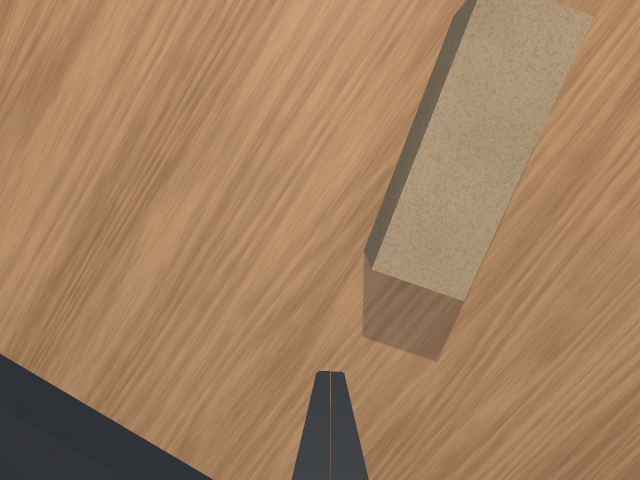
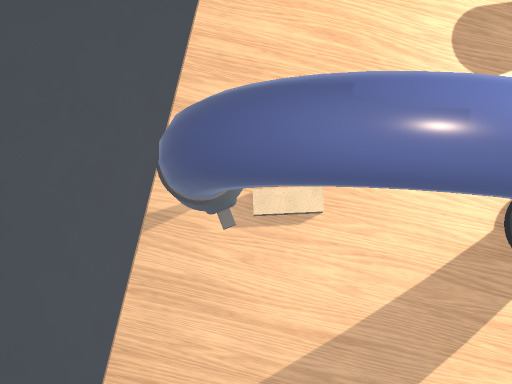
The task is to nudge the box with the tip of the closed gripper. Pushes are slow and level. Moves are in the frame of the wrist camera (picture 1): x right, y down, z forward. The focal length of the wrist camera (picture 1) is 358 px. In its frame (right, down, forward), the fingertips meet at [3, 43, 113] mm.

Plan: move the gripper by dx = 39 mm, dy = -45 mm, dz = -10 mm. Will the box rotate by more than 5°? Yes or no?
Yes

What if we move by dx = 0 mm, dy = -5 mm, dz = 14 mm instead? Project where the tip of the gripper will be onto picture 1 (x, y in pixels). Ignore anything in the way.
[329, 345]

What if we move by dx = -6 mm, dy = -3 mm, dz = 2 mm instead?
[309, 363]
